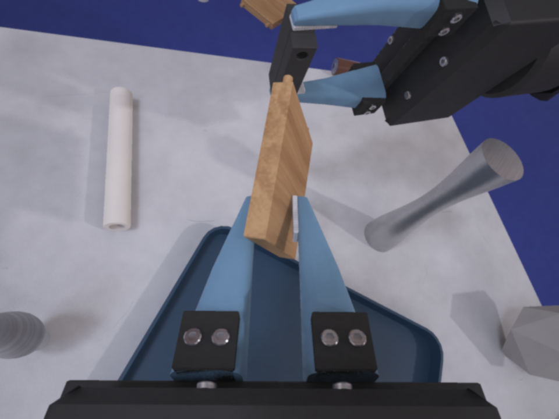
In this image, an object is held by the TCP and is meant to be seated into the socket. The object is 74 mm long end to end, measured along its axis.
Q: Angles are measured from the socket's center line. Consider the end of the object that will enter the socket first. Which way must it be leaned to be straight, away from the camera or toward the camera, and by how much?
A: Toward the camera, 7°
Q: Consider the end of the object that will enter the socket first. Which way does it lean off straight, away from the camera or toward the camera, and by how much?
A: Away from the camera, 7°
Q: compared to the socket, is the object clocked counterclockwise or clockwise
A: counterclockwise
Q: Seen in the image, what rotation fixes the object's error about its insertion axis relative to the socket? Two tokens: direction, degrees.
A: clockwise 25
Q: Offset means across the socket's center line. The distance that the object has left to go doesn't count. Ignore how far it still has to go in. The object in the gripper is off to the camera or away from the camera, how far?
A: To the camera, 7 mm.
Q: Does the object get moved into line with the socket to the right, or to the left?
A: left
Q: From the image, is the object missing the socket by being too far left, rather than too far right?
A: No
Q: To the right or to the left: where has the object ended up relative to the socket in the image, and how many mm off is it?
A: To the right, 2 mm
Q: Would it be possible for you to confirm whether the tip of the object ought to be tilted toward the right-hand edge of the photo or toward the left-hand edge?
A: It ought to be tilted toward the left-hand edge.
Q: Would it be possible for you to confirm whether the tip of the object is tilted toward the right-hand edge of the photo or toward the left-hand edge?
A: It is tilted toward the right-hand edge.
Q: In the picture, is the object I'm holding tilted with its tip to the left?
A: No
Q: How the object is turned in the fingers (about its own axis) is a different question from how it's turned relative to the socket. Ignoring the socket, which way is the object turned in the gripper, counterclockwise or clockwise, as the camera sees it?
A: It's turned counterclockwise in the gripper.
